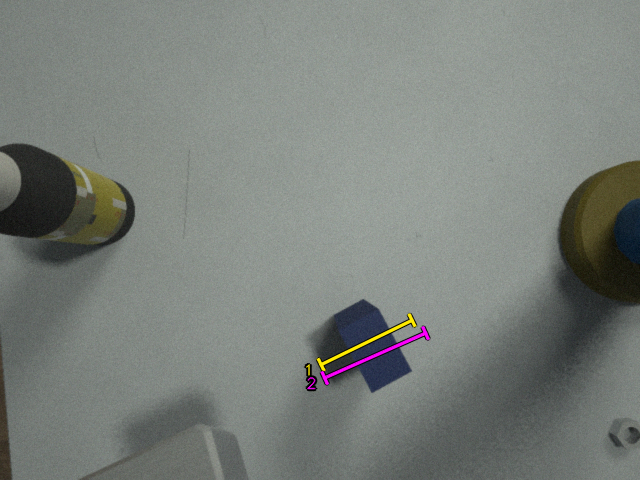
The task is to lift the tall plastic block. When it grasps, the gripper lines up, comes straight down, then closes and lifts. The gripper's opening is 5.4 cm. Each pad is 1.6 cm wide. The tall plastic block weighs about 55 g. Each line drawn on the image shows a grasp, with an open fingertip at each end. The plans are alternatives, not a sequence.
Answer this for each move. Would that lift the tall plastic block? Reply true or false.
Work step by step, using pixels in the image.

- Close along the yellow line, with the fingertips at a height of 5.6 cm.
Open fingertips: (321, 364) and (412, 320)
Way in: clear.
The fingers overlap it by 2.6 cm from their tips.
Width at the pads: 2.2 cm
Once gripped, the pads press on it head-on.
Weight: about 55 g
Center of mass: (366, 338), 0.1 cm horizontally from the middle of where it's gripped
The pads can hold that.
Answer: true

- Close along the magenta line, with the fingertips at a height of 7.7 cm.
Open fingertips: (324, 377) and (425, 333)
Way in: clear.
The fingers overlap it by 0.5 cm from their tips.
Width at the pads: 2.2 cm
Once gripped, the pads press on it head-on.
Weight: about 55 g
Center of mass: (366, 338), 0.3 cm horizontally from the middle of where it's gripped
The pads can hold that.
Answer: true
